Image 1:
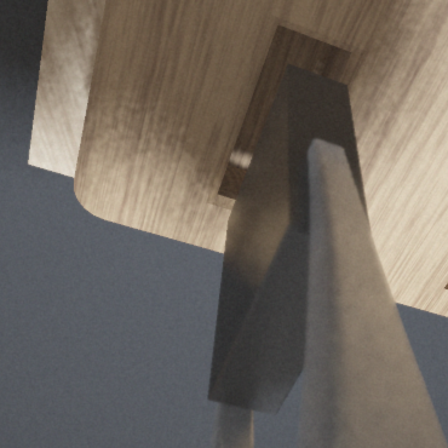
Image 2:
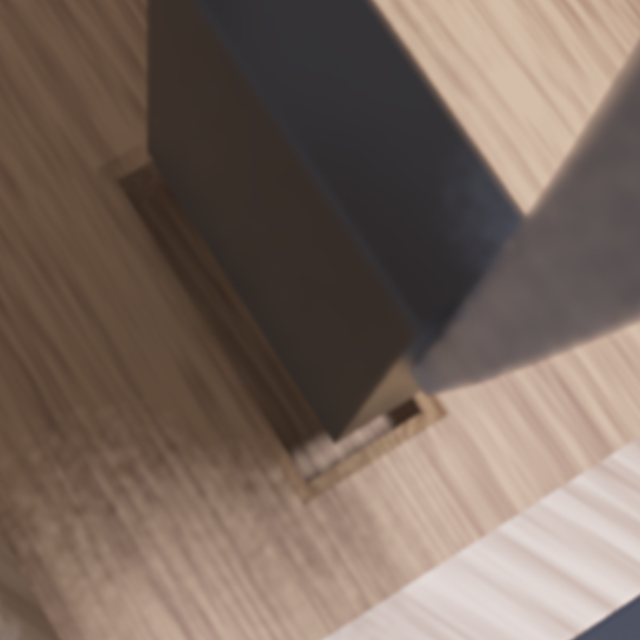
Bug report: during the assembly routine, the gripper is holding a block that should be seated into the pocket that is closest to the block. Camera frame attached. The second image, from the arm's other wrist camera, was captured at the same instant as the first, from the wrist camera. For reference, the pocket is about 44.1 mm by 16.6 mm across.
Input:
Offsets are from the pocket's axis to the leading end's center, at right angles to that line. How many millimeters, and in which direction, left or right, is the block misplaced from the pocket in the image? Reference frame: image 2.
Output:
1.2 mm, right
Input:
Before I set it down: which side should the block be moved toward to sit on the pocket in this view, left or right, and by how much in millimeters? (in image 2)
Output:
Left, 1.2 millimeters
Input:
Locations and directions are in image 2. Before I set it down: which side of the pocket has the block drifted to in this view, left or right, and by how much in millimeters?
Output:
Right, 1.2 millimeters
